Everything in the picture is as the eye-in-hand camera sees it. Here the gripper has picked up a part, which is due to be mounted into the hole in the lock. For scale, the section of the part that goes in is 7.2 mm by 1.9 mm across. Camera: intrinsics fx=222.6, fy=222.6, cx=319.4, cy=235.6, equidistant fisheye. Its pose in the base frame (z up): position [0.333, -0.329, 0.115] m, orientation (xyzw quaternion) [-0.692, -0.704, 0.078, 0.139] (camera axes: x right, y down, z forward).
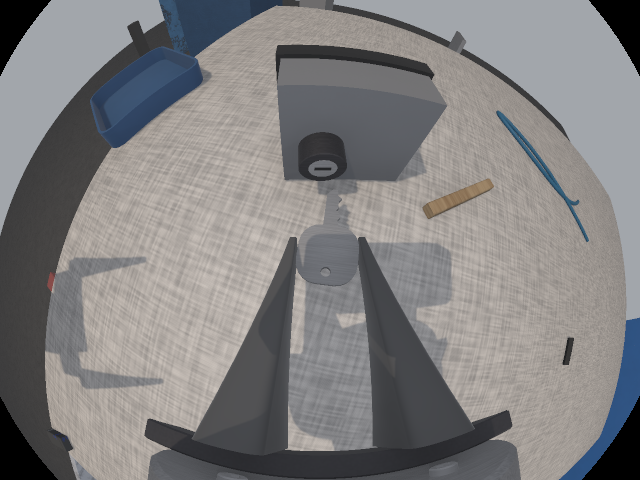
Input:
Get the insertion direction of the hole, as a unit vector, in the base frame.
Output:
[-1.00, -0.06, 0.00]

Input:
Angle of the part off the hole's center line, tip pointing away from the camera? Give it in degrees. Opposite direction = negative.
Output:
+5

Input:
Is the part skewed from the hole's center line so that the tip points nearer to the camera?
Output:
no

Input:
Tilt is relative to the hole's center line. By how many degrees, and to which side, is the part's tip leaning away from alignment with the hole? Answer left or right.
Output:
10 degrees, right

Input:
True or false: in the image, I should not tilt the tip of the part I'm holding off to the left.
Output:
False

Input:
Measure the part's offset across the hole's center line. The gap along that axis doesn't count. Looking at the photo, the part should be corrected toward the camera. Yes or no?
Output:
Yes

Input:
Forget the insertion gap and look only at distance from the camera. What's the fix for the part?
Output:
Move it toward the camera.

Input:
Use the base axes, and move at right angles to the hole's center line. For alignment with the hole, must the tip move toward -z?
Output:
no

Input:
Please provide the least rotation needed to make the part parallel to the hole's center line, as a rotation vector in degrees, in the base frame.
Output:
[0, 3, 11]

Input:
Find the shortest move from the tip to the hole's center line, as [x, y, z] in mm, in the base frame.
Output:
[0.4, -6.4, 8.4]
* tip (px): (335, 190)
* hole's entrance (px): (322, 168)
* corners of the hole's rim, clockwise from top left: (314, 167), (331, 167), (331, 170), (314, 170)
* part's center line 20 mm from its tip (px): (330, 228)
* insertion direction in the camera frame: [-0.06, -0.95, 0.30]
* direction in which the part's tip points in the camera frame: [0.13, -0.92, 0.36]
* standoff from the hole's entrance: 7 mm
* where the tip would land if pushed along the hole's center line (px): (334, 178)
